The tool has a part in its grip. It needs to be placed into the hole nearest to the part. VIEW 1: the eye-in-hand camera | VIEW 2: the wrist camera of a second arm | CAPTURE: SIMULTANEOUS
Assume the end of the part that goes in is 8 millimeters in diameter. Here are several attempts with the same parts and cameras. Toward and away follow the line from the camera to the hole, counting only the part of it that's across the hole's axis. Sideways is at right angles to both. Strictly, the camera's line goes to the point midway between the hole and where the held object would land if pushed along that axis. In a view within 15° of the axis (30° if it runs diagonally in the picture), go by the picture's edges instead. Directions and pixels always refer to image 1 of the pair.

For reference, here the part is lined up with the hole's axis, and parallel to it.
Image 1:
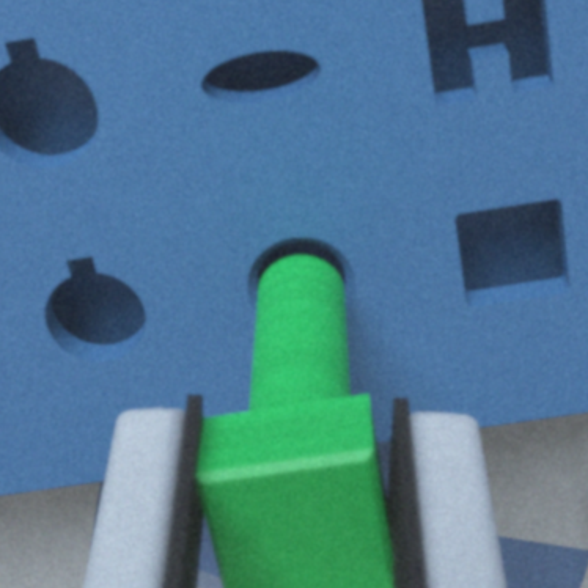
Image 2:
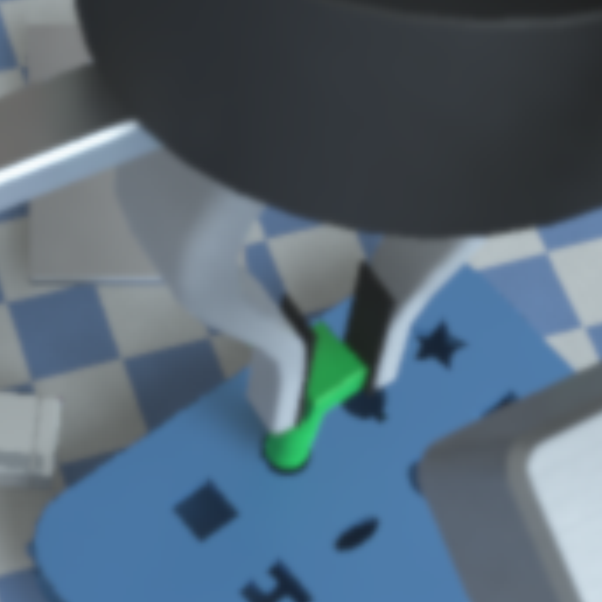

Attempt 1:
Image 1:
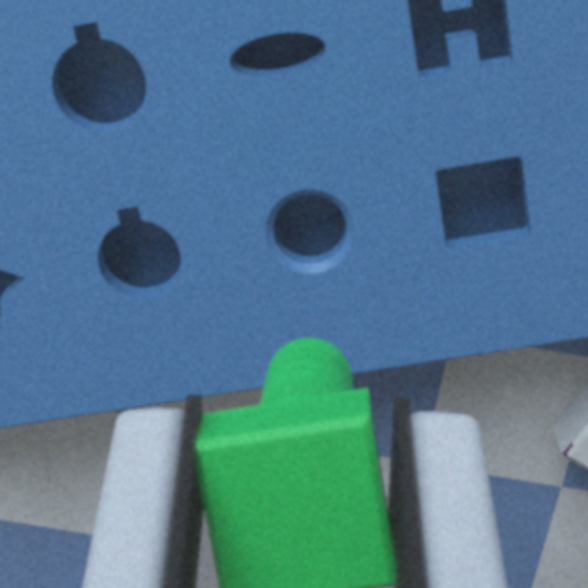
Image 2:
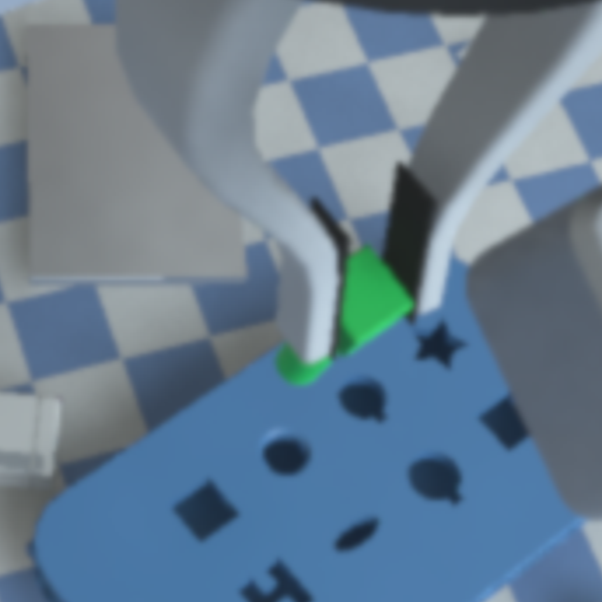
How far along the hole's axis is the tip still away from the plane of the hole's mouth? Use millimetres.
28 mm

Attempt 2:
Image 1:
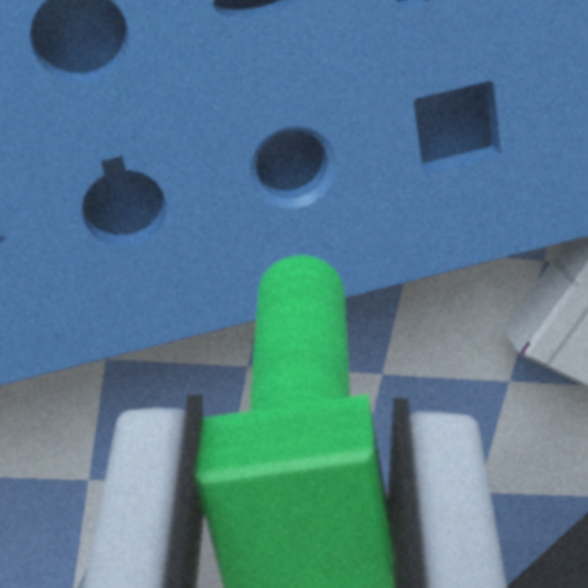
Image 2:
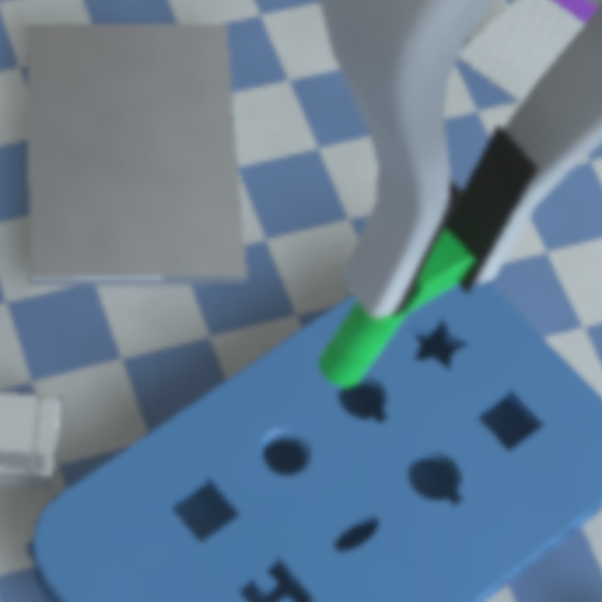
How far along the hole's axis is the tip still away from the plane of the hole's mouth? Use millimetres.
30 mm
